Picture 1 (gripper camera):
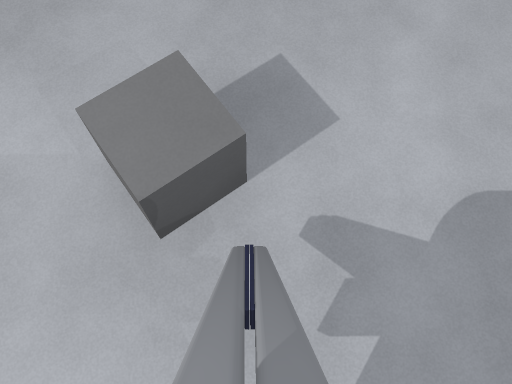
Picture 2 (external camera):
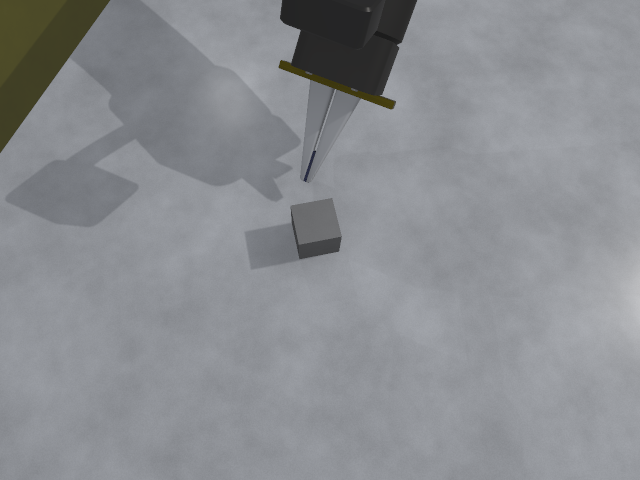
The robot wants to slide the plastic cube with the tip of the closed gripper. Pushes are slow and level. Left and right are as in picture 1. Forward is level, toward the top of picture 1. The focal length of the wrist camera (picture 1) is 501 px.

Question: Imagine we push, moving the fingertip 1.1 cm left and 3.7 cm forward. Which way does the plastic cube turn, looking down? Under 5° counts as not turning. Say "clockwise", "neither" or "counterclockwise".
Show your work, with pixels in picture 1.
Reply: The push goes from (249, 253) to (212, 125).
In picture 1, it goes mostly up.
The center of mass is at (169, 148). Projected to the push's height, it's at (166, 140).
The push's line passes right of the center of mass.
Pushing up, right of the center of mass, turns it counterclockwise.
Answer: counterclockwise

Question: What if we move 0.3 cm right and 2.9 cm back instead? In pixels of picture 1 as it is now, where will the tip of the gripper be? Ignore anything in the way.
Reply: (262, 374)
